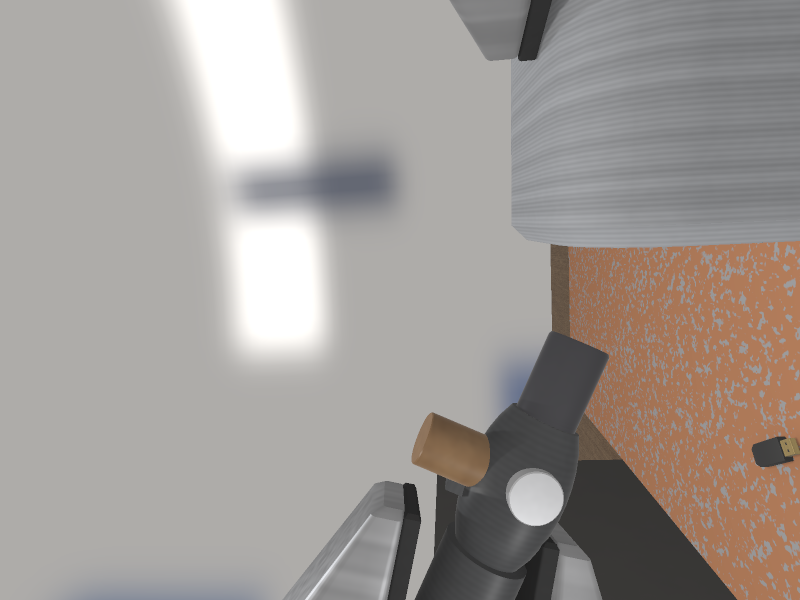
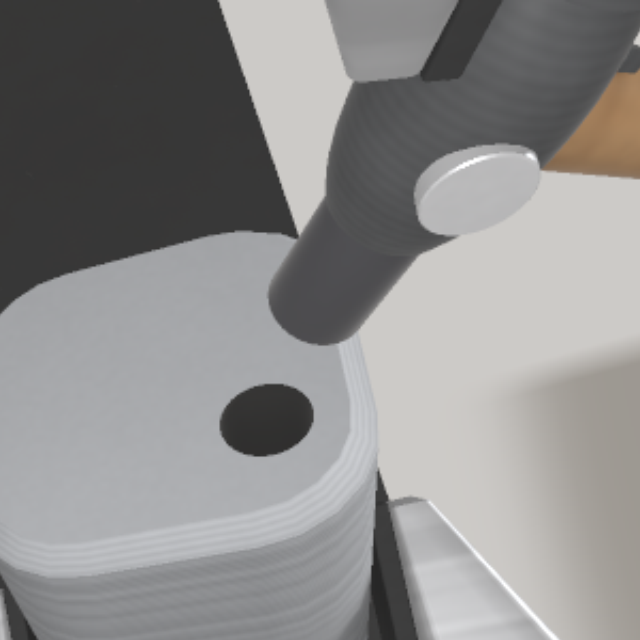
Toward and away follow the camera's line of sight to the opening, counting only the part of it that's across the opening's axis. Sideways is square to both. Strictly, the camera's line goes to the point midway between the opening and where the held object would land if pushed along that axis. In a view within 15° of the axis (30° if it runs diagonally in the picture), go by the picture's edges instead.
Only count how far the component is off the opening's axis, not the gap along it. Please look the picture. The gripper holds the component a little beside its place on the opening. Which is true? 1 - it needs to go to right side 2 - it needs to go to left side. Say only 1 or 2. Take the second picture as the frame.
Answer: 2
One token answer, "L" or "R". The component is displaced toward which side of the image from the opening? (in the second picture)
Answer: R
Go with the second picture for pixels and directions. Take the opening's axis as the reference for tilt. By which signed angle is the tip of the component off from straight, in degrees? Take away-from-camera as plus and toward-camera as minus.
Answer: +6°
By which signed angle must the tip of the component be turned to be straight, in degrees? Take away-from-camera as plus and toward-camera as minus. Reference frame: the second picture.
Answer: -6°
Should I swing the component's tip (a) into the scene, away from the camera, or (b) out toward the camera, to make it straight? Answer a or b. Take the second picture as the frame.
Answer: b
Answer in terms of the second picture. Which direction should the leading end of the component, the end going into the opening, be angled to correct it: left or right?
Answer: right
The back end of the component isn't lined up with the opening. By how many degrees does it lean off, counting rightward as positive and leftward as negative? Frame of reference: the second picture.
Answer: +27°
